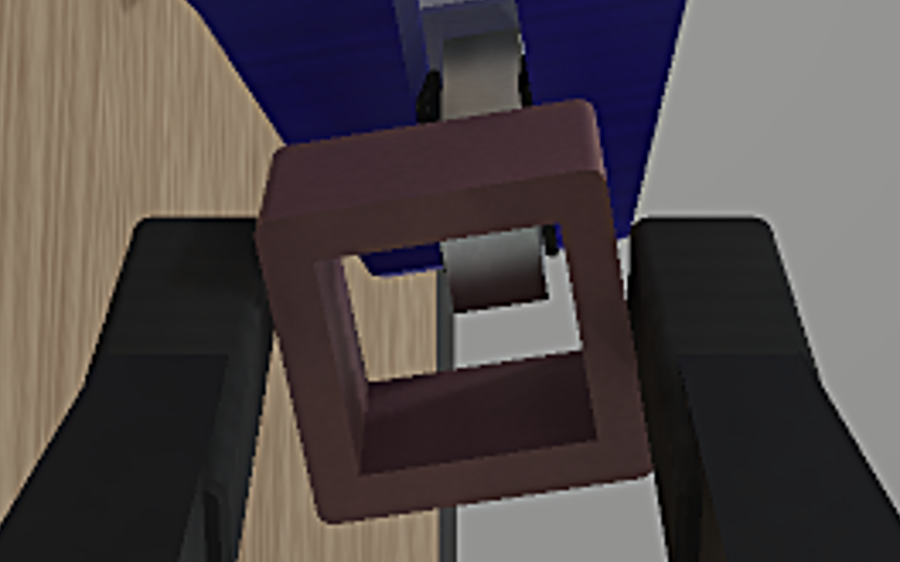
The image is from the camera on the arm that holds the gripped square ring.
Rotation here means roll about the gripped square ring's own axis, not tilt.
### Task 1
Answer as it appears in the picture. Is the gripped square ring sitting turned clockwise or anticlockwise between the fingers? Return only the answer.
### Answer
Anticlockwise

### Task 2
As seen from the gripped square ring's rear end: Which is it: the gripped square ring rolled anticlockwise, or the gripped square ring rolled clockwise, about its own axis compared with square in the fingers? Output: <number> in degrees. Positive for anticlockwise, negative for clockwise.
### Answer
10
